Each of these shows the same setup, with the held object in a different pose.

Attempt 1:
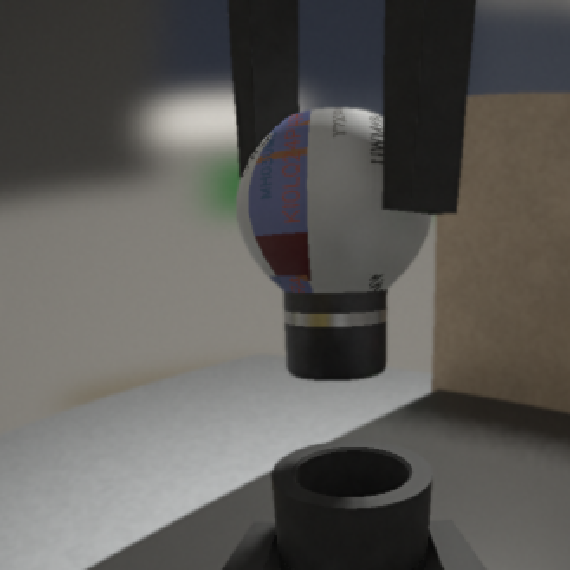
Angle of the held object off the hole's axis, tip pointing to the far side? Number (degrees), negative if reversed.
0
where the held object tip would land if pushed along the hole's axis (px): (338, 454)
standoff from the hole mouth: 20 mm

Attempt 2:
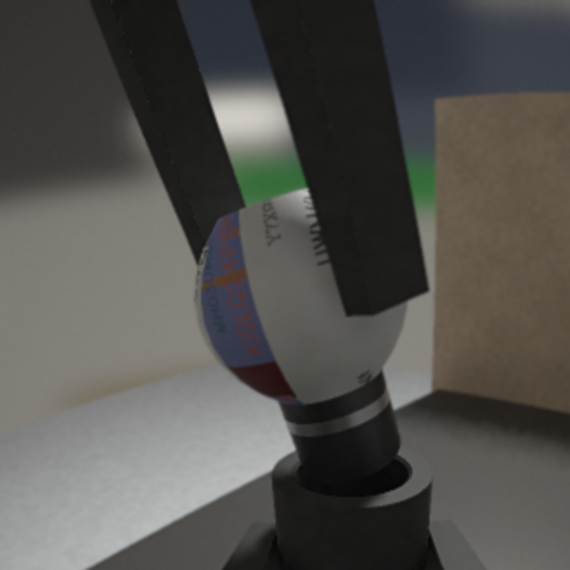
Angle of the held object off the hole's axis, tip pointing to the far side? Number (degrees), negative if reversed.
5
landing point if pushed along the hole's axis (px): (352, 470)
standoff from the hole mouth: 3 mm
